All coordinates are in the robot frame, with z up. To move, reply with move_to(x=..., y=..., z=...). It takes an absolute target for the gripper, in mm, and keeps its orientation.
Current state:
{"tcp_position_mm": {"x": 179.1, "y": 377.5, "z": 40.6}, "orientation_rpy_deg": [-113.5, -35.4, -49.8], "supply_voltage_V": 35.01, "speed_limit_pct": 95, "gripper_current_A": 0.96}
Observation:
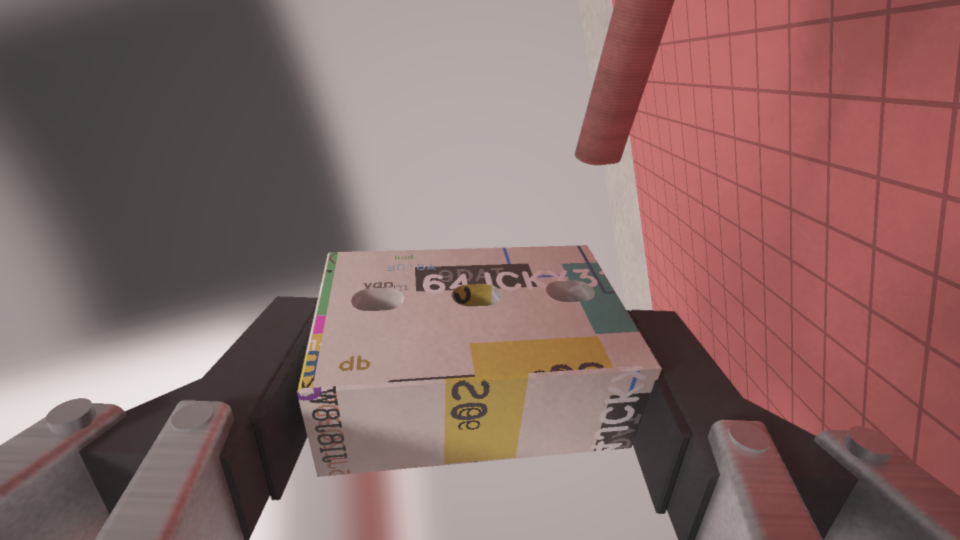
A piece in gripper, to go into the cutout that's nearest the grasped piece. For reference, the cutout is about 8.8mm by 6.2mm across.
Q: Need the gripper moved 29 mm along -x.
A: move_to(x=150.1, y=377.5, z=40.6)

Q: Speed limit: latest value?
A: 95%
